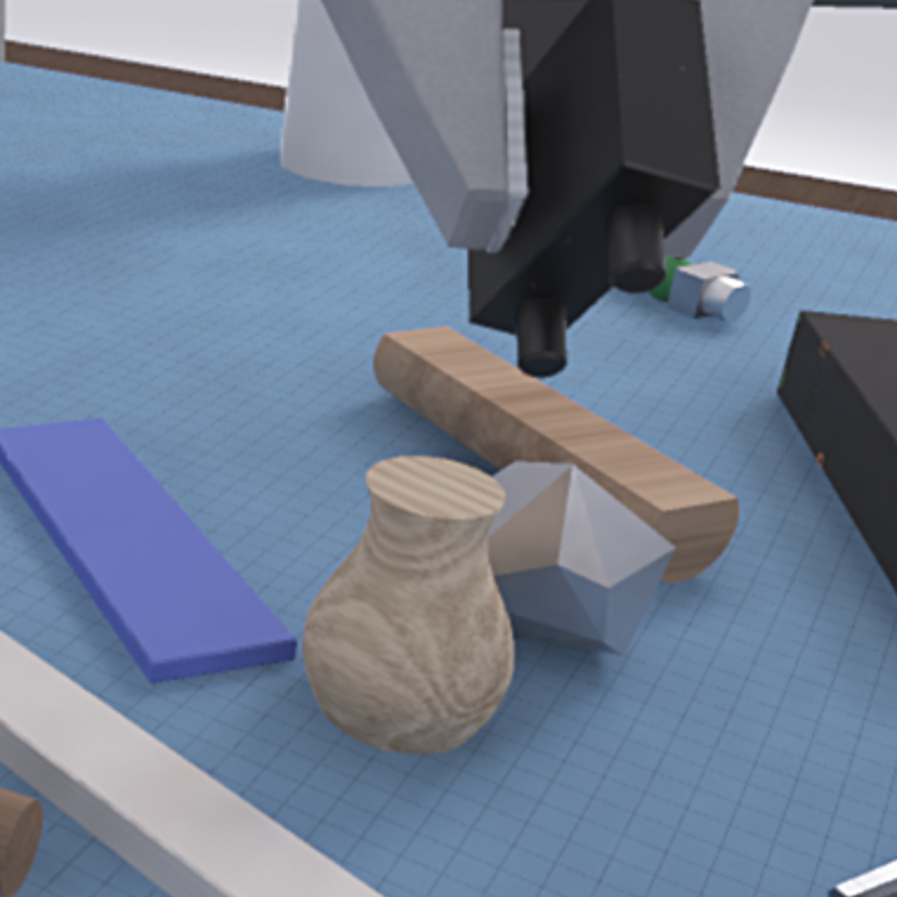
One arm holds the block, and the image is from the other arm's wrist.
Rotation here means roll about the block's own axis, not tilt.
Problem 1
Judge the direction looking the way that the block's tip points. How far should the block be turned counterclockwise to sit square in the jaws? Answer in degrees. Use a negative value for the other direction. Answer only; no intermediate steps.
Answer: -17
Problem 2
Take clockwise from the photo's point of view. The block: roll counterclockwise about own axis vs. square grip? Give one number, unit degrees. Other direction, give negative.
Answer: -17
